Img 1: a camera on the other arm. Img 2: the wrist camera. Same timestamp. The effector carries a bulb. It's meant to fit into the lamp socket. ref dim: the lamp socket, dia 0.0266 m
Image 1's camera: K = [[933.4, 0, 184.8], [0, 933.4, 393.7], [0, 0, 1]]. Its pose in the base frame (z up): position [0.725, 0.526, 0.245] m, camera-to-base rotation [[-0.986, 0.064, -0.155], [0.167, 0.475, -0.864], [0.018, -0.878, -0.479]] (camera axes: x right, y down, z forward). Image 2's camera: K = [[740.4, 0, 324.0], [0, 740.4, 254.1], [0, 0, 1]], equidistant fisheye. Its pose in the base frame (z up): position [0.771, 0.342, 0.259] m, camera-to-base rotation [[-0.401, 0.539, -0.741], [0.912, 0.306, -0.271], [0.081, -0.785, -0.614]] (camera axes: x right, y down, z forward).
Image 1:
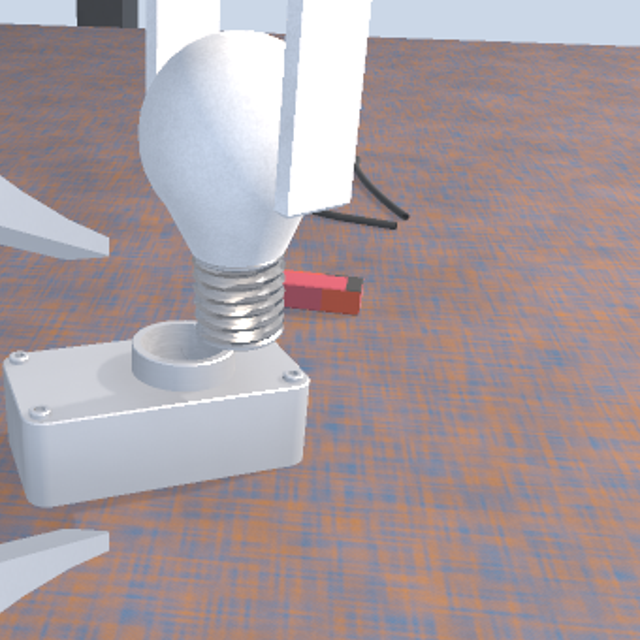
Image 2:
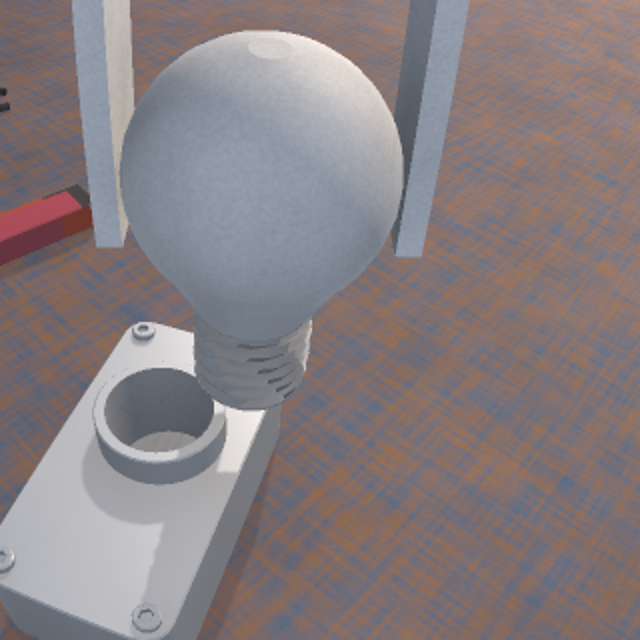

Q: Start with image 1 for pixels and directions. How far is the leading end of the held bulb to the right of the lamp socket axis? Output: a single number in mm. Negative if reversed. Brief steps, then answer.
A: Lower end at [239, 330], lamp socket at [183, 341]
Gap along the axis ≈ 10.9 mm
Pushed straight in, it lands at [237, 364]
Its miss has a component of 54.9 px to the right
Scale that way ≈ 3.34 px/mm
Offset = 54.9 / 3.34 = 16.4 mm
Answer: 16.4
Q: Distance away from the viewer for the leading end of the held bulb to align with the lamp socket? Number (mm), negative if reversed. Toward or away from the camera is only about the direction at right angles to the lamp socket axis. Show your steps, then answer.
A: Image 1: lower end at [239, 330], lamp socket at [183, 341]
Image 2: lower end at [249, 368], lamp socket at [158, 408]
Let g be the gap along the axis, d the offset away from image 1's camera, and s the offset to the right in image 1
s ≈ 16.4 mm
In image 1 it looks 3.4 mm out along the axis: 0.9 g + 0.43 d - 0.01 s = 3.4
In image 2 it looks 21.9 mm across the axis (right is positive): -0.65 d + 0.76 s = 21.9
Solving: g = 10.9 mm, d = -14.5 mm
Answer: 14.5
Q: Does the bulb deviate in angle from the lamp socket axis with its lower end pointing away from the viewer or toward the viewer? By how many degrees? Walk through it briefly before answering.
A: If it were straight, the bulb would be seen about 65° from end-on
It's seen about 61° from end-on
Its top leans 65 - 61 = 4° toward the viewer, so its lower end points away from the viewer
Answer: Away, 4 degrees
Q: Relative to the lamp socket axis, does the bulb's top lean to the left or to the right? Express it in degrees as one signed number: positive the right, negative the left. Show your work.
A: Lower end at [239, 330]
50 mm back along its center line: [237, 160]
If it were straight, that would be at [248, 156]
The difference has a component of 11.5 px to the left
At about 3.85 px/mm, that's 11.5 / 3.85 = 3.0 mm
Its top leans asin(3.0 / 50) = 3° that way, so its lower end points to the right
Answer: -3
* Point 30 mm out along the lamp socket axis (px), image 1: [185, 248]
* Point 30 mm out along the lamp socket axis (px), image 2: [148, 316]
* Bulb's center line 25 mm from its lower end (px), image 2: [253, 294]
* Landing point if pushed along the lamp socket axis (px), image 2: [249, 398]
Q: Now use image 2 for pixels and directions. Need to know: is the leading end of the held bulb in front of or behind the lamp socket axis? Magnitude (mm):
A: Behind, 1.6 mm
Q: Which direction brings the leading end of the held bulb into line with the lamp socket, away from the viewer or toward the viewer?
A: Toward
